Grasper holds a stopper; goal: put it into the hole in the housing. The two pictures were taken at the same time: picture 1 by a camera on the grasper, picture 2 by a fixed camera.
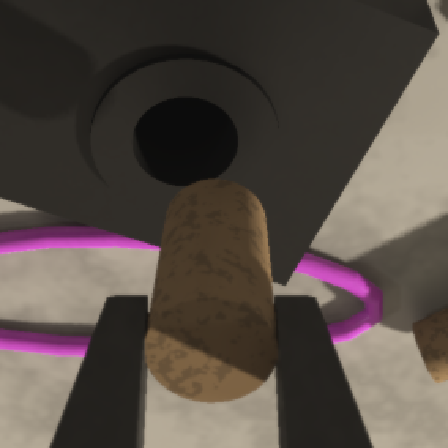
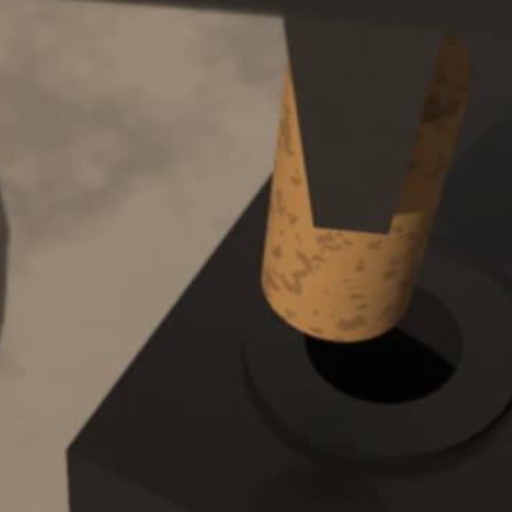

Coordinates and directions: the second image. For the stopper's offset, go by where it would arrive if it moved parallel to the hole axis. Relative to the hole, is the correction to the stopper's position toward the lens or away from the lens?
Away from the lens

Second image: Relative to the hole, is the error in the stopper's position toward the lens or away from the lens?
Toward the lens

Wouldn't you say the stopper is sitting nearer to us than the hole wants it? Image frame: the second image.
Yes

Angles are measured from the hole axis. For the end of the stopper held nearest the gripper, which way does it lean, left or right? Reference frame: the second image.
right

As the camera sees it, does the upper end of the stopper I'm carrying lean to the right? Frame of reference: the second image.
Yes

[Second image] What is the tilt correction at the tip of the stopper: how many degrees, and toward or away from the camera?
3.1° away from the camera

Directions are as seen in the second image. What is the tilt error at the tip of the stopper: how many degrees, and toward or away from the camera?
3.1° toward the camera

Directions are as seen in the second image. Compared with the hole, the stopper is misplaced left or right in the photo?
Left
